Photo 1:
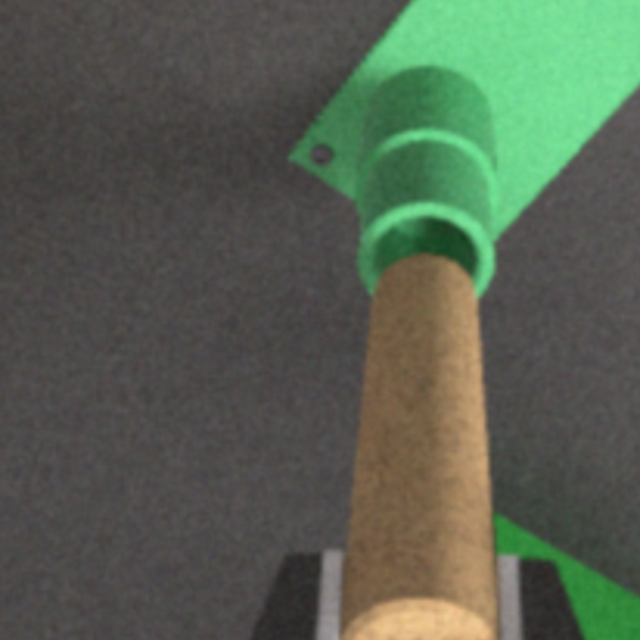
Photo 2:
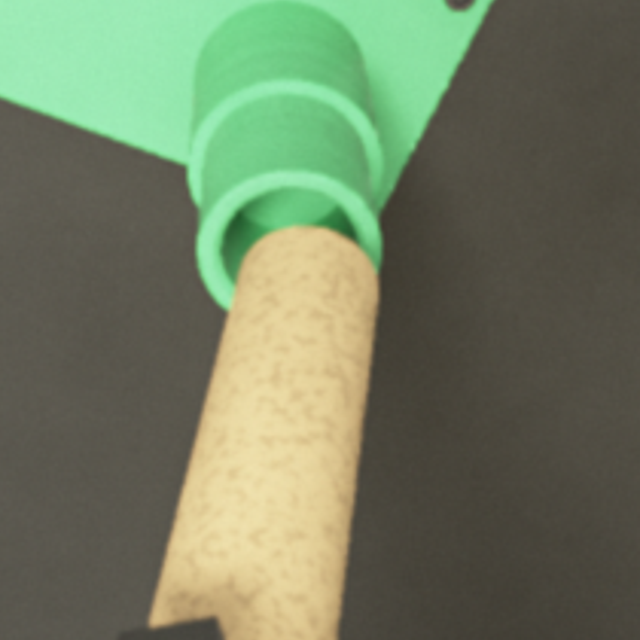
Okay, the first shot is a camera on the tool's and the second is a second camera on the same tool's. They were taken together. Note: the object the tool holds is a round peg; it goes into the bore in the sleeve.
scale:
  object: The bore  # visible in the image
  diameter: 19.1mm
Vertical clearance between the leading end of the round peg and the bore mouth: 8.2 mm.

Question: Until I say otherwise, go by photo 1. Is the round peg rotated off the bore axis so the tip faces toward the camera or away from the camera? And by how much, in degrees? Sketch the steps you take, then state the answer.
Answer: If it were straight, the round peg would be seen about 35° from end-on
It's seen about 27° from end-on
Its tail end leans 35 - 27 = 8° toward the camera, so its tip points away from the camera
Final answer: Away, 8 degrees
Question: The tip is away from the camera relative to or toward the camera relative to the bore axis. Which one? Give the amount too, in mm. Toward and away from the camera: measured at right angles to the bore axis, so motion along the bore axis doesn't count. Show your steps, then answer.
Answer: Photo 1: tip at (424, 299), bore at (425, 263)
Photo 2: tip at (308, 283), bore at (289, 254)
Let g be the gap along the axis, d the offset away from photo 1's camera, and s the offset to the right in photo 1
s ≈ -0.1 mm
In photo 1 it looks 6.4 mm out along the axis: 0.55 g + 0.84 d = 6.4
In photo 2 it looks 2.3 mm across the axis (right is positive): 0.99 d - 0.17 s = 2.3
Solving: g = 8.1 mm, d = 2.3 mm
Final answer: Away, 2.3 mm
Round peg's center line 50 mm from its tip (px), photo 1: (421, 460)
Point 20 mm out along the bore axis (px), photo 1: (424, 329)
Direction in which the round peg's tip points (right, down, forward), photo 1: [-0.01, -0.43, 0.90]
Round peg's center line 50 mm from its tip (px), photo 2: (259, 542)
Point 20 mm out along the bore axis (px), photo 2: (294, 335)
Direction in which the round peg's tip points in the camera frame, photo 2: [0.13, -0.58, 0.80]
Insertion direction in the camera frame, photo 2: [-0.01, -0.56, 0.83]
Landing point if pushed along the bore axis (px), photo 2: (306, 251)
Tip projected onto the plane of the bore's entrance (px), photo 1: (425, 274)
